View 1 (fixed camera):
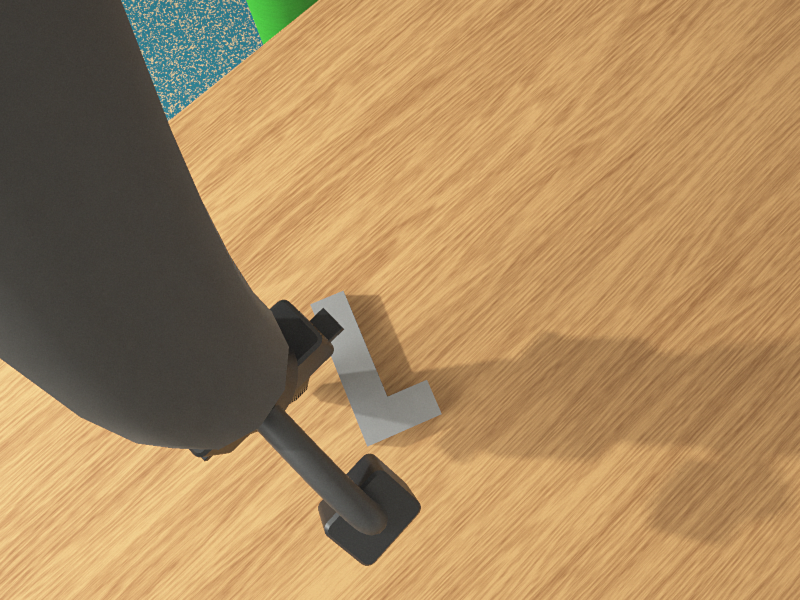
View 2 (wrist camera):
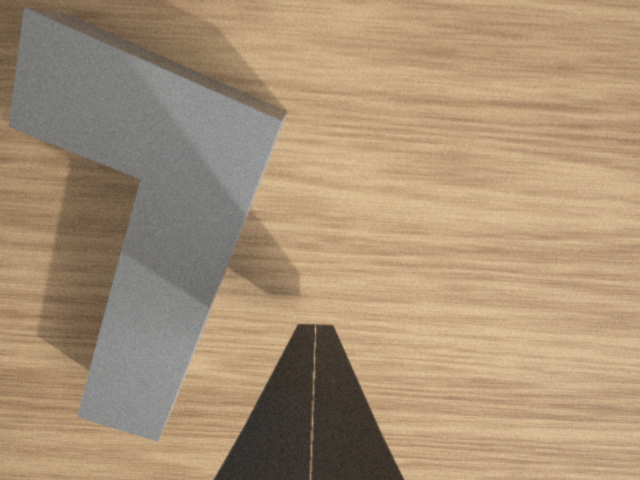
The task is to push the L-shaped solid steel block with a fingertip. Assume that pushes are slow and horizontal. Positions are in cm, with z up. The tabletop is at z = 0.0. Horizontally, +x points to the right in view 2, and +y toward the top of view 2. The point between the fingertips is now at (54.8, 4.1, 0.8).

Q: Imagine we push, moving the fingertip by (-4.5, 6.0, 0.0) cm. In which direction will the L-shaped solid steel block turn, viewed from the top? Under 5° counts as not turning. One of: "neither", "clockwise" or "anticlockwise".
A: anticlockwise

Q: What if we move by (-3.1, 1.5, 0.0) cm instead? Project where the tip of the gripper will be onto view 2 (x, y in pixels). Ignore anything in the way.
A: (204, 286)

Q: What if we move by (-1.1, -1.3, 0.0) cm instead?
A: (278, 365)

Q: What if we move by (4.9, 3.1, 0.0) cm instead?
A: (503, 232)
